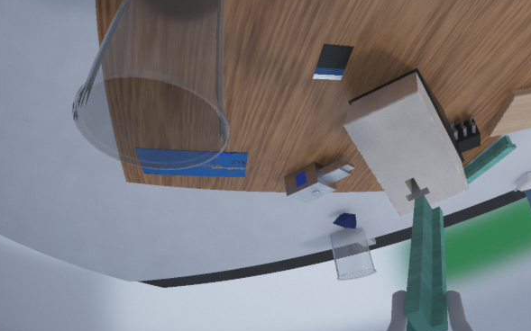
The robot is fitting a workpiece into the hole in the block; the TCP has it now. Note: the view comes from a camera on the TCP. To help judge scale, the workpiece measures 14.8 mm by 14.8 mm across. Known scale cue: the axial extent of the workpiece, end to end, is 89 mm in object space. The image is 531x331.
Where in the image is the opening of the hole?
(414, 188)

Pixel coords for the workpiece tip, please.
(425, 207)

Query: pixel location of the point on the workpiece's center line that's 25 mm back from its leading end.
(424, 231)

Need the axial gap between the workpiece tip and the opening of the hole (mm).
24

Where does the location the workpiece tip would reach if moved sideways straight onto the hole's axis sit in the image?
(415, 212)

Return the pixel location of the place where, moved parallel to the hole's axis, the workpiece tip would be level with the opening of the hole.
(423, 183)

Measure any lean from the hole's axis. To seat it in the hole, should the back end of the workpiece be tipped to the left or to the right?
right

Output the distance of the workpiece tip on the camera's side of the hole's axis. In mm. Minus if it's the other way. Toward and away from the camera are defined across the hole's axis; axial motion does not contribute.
3

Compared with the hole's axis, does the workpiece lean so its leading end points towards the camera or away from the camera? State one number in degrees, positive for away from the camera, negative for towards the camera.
7

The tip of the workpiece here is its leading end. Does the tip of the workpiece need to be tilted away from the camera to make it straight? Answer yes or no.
no

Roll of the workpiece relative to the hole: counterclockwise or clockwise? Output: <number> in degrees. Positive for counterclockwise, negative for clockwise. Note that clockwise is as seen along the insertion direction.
1
